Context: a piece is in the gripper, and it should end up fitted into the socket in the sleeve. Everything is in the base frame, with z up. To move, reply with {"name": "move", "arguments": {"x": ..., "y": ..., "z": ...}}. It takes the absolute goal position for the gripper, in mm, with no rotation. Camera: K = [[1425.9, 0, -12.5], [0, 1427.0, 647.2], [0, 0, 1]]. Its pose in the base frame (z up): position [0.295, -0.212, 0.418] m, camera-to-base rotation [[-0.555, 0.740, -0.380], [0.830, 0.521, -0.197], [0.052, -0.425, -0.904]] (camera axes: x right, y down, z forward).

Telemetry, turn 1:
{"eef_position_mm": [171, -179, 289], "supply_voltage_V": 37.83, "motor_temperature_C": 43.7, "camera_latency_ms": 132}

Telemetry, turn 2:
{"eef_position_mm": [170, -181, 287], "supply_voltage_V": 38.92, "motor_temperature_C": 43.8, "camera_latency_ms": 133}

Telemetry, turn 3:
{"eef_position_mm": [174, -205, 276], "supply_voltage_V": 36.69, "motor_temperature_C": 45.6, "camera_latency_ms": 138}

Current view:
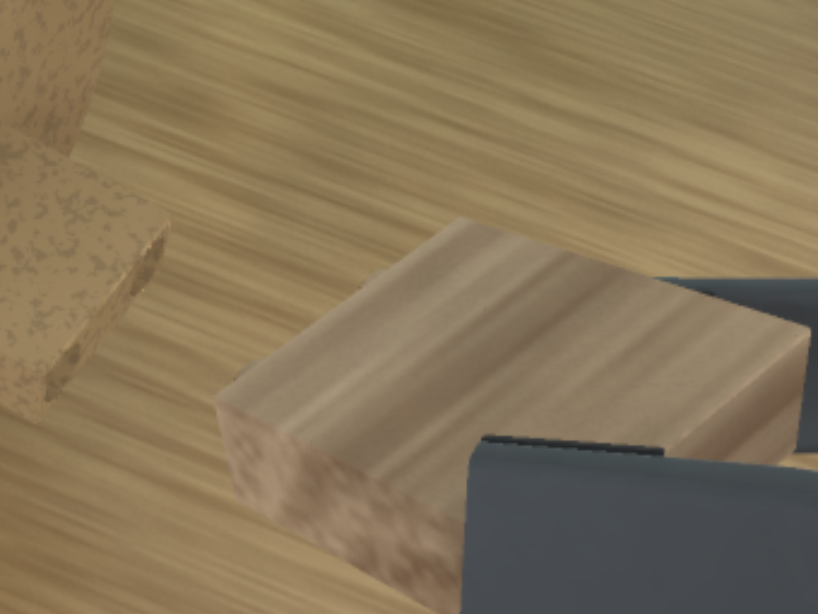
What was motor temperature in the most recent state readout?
45.6 C
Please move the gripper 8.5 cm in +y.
{"name": "move", "arguments": {"x": 174, "y": -120, "z": 276}}
